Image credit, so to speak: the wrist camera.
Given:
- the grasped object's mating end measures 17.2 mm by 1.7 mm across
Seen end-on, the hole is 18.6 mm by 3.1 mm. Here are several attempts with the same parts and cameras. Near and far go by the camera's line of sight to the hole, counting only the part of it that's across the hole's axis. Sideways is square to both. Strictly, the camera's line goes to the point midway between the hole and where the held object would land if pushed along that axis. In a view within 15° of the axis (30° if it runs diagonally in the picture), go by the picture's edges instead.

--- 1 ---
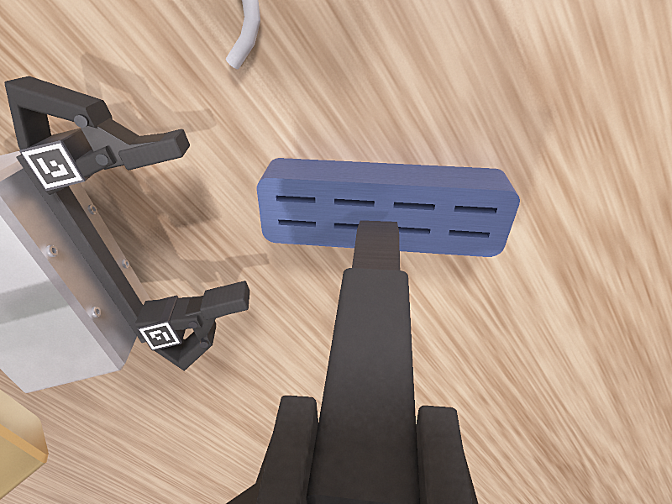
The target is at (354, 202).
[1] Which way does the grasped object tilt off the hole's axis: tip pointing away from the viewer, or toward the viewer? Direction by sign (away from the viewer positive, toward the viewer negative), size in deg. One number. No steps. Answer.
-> 0
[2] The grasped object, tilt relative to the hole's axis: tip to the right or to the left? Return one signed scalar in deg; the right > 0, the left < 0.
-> +1
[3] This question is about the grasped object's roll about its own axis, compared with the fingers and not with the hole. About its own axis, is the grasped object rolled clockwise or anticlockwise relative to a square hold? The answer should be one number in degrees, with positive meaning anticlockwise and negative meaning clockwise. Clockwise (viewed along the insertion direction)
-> 0
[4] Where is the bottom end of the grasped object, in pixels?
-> (378, 221)
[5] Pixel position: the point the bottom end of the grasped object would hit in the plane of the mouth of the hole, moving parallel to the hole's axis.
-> (378, 204)
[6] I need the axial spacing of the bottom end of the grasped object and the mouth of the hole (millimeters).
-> 15 mm

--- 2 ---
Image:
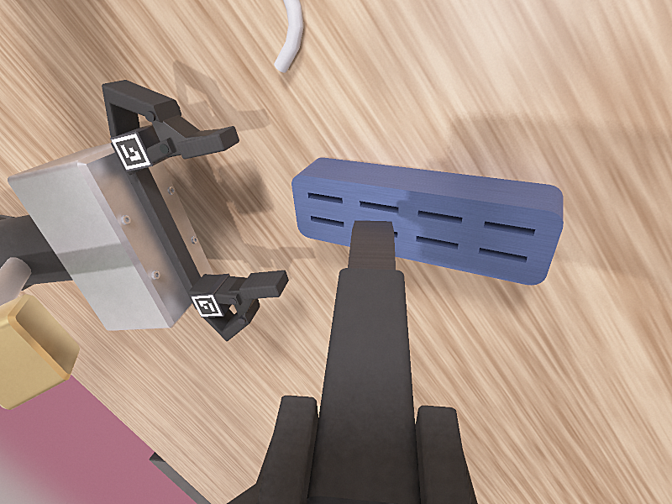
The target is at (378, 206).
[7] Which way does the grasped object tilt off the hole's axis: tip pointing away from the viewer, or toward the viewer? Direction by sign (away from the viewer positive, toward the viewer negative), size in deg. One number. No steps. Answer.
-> +10
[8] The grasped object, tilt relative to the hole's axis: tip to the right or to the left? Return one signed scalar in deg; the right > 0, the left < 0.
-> -17
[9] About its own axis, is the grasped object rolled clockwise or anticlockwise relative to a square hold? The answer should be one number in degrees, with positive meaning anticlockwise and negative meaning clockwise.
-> 0
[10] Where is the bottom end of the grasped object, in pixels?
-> (373, 221)
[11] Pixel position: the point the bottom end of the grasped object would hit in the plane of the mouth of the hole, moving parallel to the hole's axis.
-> (382, 208)
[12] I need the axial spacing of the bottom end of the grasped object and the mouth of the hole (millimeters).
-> 12 mm

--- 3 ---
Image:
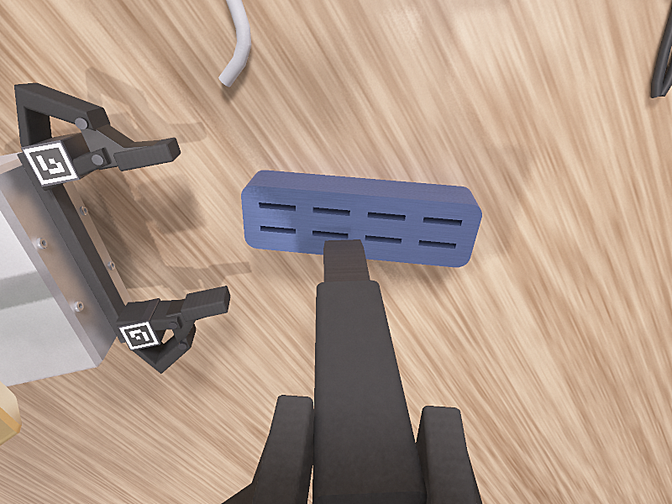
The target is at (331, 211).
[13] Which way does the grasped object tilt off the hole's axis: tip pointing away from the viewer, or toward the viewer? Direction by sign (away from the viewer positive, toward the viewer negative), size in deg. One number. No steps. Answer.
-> +2
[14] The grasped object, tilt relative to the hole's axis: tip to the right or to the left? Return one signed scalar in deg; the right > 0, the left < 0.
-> -7
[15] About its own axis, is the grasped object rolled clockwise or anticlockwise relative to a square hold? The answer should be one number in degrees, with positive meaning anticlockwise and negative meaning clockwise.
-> 0
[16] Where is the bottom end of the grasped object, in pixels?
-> (342, 240)
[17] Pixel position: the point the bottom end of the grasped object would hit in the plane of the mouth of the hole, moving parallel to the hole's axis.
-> (346, 216)
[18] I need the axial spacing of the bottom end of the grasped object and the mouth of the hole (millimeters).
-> 25 mm

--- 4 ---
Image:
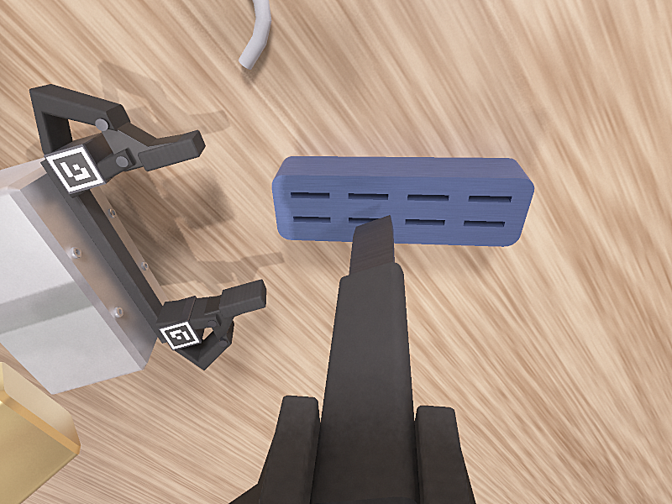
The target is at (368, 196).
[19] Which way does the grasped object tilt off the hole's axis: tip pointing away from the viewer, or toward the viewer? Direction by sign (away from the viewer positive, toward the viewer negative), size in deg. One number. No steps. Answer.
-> -1
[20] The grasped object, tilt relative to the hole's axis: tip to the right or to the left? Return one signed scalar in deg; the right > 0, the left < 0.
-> 0
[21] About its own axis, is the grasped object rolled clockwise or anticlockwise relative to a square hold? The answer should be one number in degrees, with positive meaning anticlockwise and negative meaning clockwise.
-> +24
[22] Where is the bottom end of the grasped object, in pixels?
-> (373, 221)
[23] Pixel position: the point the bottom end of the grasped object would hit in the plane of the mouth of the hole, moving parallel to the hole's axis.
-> (373, 200)
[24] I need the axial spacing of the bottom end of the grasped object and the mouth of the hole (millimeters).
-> 19 mm

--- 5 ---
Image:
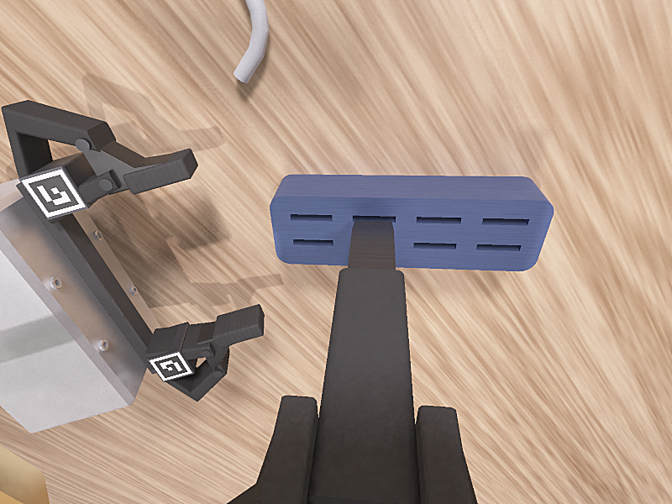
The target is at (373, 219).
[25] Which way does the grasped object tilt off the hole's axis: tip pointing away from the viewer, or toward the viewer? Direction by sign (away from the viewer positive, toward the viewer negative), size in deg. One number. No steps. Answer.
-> -1
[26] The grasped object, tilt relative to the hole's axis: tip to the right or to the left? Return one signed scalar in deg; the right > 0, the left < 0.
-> 0
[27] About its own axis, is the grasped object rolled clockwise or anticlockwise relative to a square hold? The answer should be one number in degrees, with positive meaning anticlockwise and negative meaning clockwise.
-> 0
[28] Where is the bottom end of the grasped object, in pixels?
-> (373, 221)
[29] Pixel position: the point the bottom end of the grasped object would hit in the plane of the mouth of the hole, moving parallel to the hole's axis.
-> (373, 219)
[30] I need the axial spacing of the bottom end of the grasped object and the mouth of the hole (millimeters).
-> 2 mm

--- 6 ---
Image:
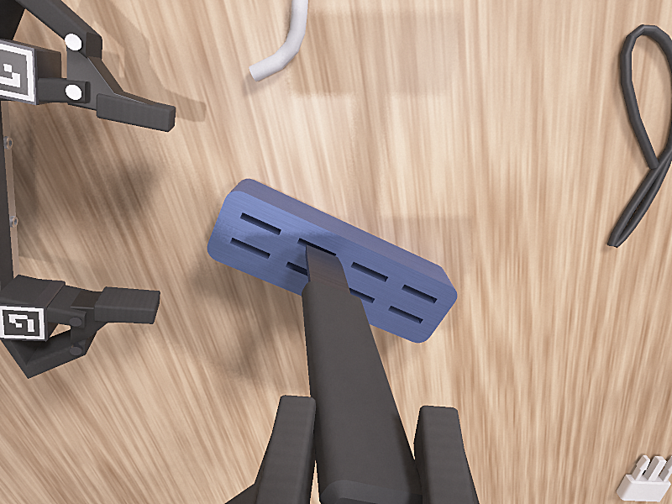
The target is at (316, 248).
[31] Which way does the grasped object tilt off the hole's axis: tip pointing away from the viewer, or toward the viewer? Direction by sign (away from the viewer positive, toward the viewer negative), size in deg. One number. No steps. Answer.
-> -2
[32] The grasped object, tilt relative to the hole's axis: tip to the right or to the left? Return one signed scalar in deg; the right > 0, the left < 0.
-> -7
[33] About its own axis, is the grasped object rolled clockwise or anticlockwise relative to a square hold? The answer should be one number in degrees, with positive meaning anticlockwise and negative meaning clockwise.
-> -28
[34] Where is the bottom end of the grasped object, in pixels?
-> (322, 251)
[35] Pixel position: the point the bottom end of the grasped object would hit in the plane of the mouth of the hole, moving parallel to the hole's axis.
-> (322, 249)
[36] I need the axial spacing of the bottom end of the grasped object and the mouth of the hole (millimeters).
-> 3 mm

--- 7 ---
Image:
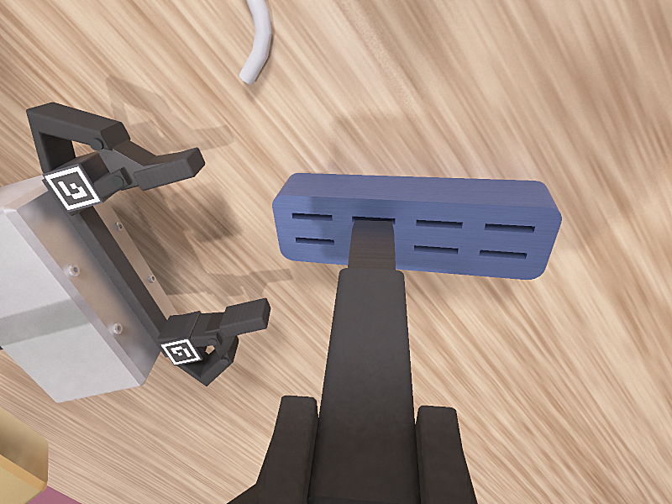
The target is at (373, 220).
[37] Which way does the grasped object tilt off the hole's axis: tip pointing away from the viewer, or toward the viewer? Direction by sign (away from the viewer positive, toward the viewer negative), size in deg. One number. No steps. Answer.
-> +1
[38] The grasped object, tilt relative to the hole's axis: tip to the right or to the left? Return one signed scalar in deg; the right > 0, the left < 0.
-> -6
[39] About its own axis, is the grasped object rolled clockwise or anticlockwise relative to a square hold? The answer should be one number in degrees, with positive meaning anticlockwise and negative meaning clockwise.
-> 0
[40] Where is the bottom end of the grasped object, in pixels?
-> (373, 221)
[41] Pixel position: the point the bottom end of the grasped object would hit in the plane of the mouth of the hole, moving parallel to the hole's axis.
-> (373, 220)
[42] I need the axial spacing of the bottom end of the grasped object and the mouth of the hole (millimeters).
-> 1 mm

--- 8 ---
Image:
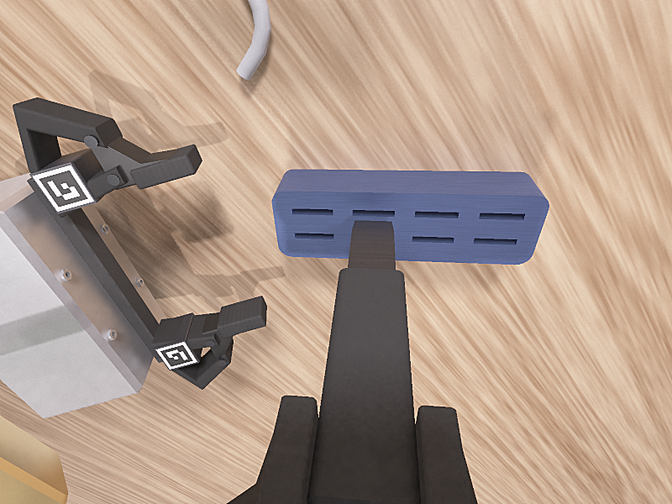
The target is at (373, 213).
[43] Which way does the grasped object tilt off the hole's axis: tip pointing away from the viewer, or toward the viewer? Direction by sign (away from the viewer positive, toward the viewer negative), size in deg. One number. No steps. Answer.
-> 0
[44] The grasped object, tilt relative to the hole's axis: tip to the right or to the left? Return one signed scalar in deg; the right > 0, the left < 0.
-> 0
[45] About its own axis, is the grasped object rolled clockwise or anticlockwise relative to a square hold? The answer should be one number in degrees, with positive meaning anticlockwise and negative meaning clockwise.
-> 0
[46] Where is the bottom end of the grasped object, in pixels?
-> (373, 221)
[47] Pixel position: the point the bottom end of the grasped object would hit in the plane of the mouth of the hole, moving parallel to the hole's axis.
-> (373, 213)
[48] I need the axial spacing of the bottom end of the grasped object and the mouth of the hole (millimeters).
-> 7 mm
